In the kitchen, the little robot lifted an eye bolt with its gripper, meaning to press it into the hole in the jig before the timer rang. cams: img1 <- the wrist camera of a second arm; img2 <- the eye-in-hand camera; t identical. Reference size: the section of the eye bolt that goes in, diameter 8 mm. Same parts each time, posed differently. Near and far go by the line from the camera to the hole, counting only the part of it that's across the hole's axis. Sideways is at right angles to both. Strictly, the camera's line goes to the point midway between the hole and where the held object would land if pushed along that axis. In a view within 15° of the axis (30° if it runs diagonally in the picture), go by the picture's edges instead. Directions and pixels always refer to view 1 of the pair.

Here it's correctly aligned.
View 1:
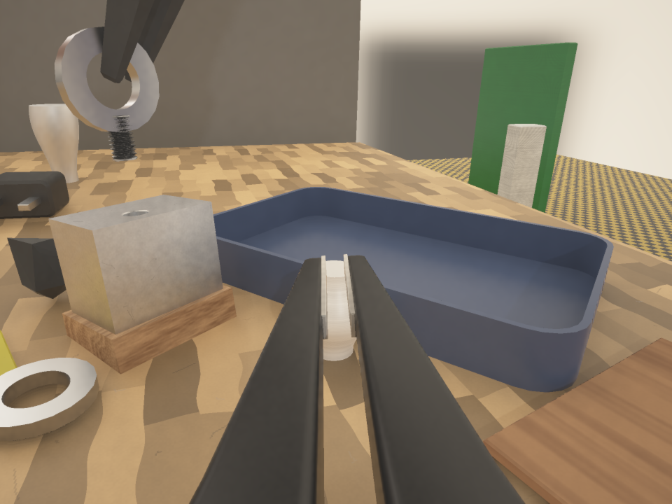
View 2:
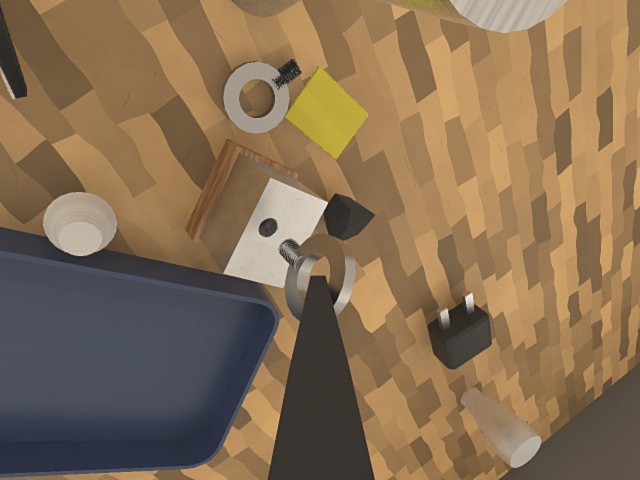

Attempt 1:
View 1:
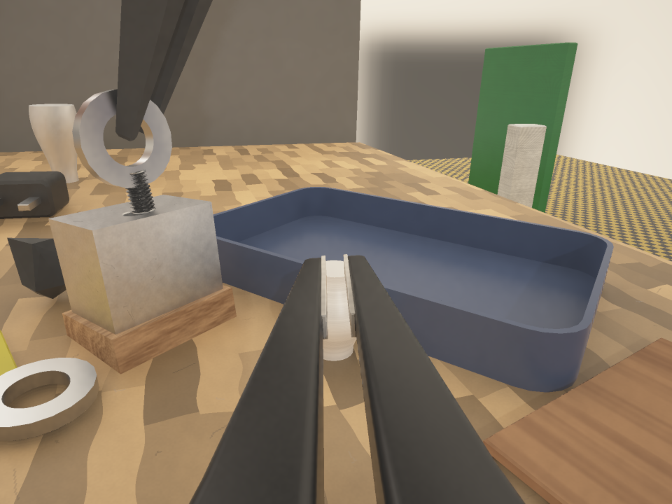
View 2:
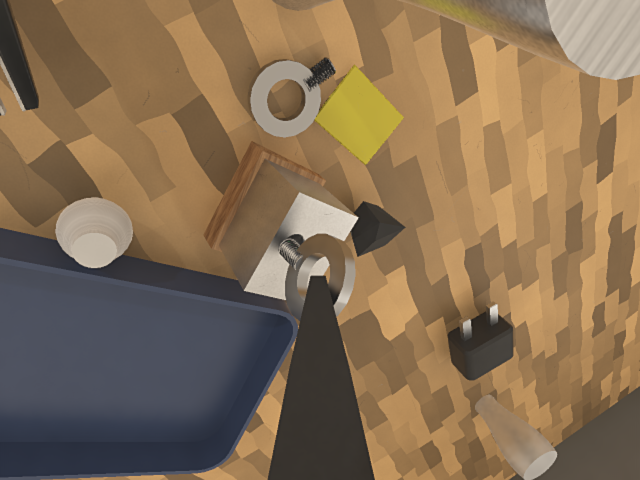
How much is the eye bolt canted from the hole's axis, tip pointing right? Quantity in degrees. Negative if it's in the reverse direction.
4
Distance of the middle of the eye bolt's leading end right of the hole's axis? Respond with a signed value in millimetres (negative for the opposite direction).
2.8
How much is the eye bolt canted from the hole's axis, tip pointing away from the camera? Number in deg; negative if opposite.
2
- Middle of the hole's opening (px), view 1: [135, 213]
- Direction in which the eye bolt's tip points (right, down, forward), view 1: [0.10, 0.93, 0.37]

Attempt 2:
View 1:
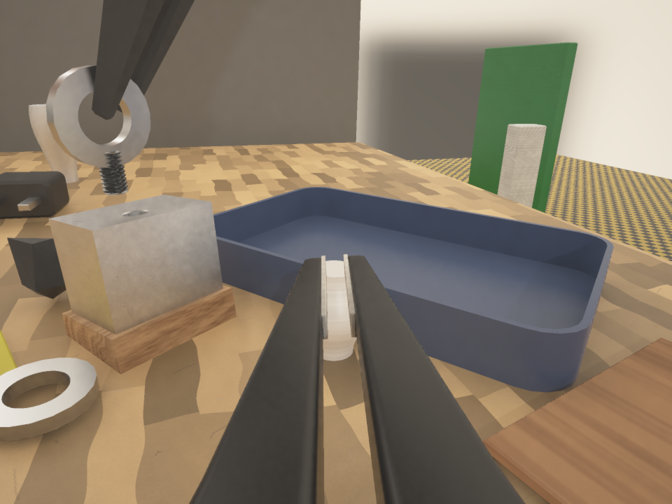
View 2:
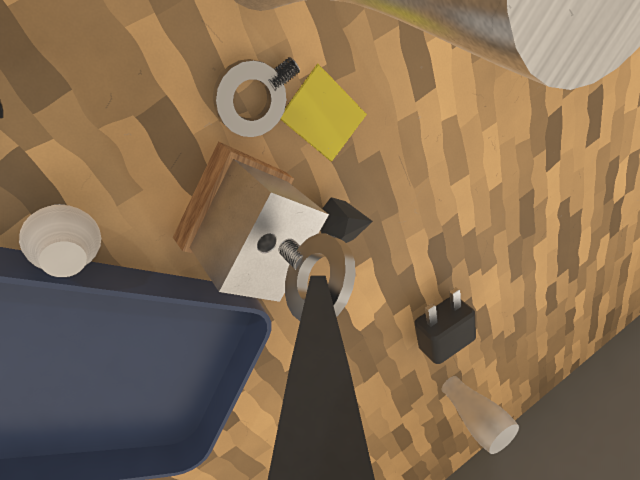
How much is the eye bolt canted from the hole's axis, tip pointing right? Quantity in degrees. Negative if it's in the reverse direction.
-1
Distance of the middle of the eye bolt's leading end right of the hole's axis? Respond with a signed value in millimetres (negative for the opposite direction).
-4.6
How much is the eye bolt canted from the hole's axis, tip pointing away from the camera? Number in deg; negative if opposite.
5
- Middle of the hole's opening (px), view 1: [135, 213]
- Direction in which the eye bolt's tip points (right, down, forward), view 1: [0.00, 0.92, 0.40]

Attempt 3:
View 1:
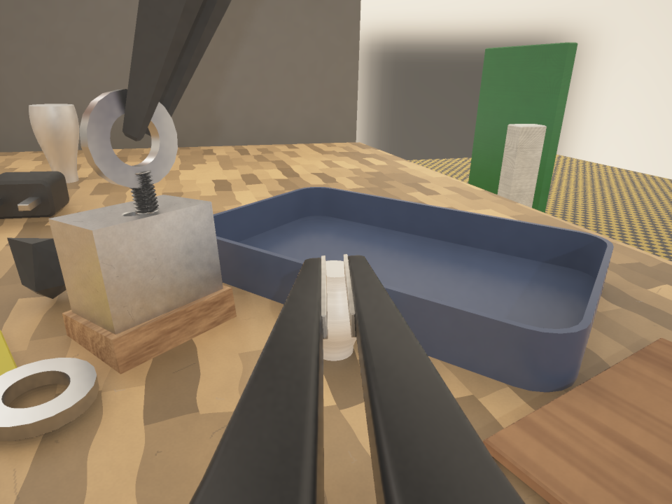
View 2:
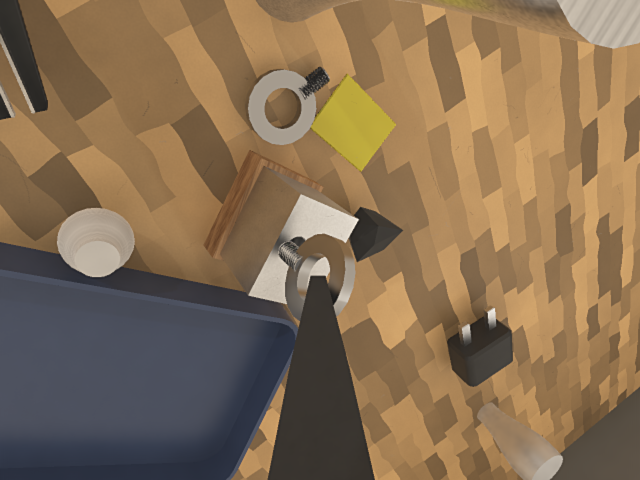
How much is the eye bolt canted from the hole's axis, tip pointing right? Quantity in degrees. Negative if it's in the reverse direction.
2
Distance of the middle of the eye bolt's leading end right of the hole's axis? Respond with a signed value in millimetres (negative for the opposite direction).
3.9
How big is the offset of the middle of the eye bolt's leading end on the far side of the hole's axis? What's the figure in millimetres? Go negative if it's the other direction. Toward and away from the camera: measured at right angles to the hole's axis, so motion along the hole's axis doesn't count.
-2.2
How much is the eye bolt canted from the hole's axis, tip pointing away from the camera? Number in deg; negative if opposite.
2
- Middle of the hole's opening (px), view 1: [135, 213]
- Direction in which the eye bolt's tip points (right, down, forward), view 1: [0.07, 0.93, 0.35]

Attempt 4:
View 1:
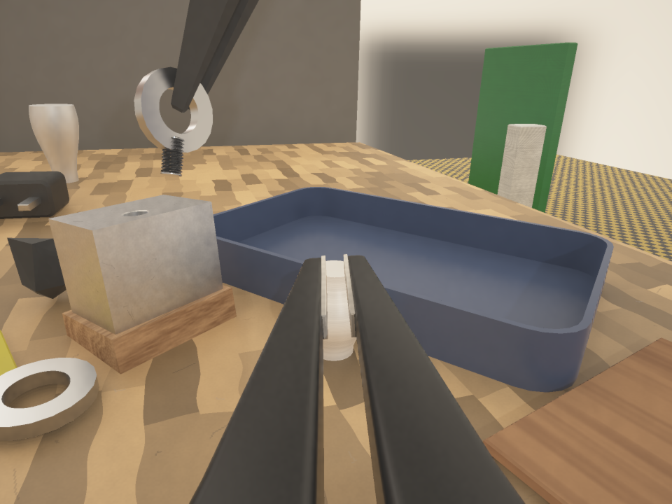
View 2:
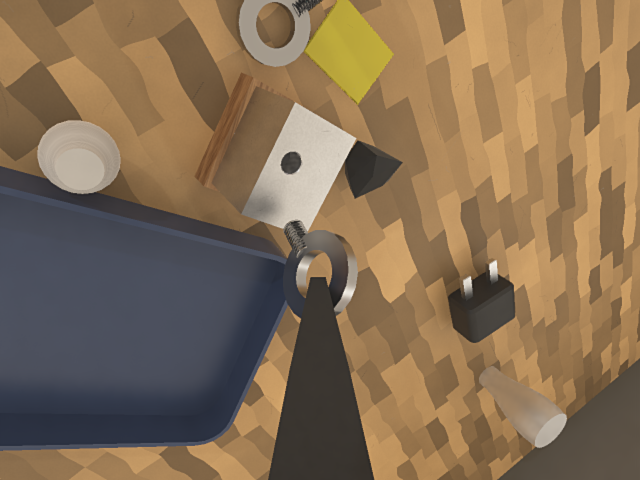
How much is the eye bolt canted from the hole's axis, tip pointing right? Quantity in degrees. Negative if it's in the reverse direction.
-13
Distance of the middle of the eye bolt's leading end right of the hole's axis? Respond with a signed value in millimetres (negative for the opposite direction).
14.0
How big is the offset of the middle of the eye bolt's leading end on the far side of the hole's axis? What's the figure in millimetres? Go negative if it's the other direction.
16.1
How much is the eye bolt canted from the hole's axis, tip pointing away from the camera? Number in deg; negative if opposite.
-14
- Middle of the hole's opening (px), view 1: [135, 213]
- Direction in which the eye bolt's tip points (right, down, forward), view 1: [-0.07, 1.00, 0.01]

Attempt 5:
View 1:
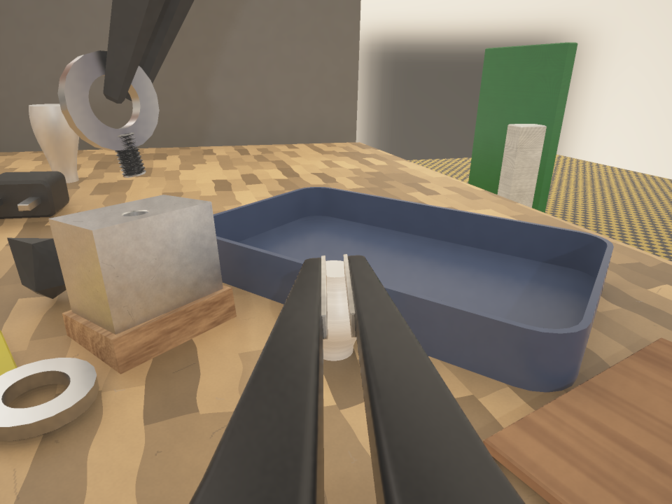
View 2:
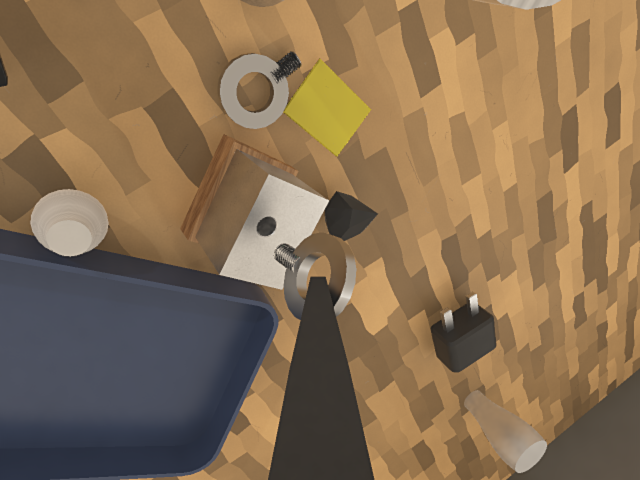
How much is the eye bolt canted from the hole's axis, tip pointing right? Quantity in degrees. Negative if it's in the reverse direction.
7
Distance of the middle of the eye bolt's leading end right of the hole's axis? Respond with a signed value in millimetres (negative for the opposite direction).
2.1
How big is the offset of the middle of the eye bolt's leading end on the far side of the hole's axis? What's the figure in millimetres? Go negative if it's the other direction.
5.1
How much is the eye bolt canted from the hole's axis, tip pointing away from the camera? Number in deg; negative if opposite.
1
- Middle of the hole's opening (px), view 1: [135, 213]
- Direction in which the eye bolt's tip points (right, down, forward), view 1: [0.15, 0.91, 0.38]
